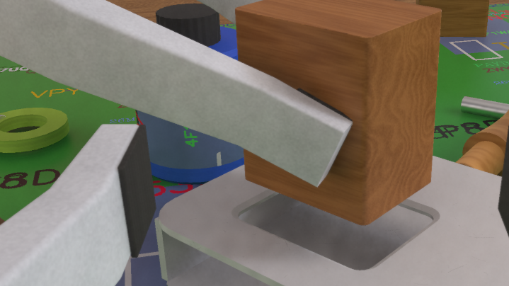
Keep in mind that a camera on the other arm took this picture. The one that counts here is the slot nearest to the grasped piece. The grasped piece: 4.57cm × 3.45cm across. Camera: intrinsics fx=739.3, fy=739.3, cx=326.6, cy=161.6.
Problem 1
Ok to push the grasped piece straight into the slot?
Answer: Yes. It's lined up and straight, so guide it straight in.
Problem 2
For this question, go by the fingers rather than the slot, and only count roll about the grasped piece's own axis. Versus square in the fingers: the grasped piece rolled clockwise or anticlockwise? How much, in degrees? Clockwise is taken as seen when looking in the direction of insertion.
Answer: Clockwise, 18.7 degrees
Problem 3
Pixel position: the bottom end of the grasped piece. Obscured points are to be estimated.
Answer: (337, 179)
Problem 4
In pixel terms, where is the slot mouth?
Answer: (335, 213)
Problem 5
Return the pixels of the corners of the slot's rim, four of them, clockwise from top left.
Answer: (231, 212), (313, 168), (439, 213), (363, 270)
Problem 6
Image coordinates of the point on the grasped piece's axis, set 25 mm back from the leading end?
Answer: (337, 101)
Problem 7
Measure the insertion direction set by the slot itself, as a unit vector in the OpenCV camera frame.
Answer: [0.01, 0.90, 0.44]
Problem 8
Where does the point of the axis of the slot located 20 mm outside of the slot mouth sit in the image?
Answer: (334, 153)
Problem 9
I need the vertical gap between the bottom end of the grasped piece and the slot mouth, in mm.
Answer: 11 mm
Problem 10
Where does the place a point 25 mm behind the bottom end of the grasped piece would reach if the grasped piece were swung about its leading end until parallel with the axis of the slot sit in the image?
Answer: (337, 101)
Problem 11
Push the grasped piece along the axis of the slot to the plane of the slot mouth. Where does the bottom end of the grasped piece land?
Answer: (337, 212)
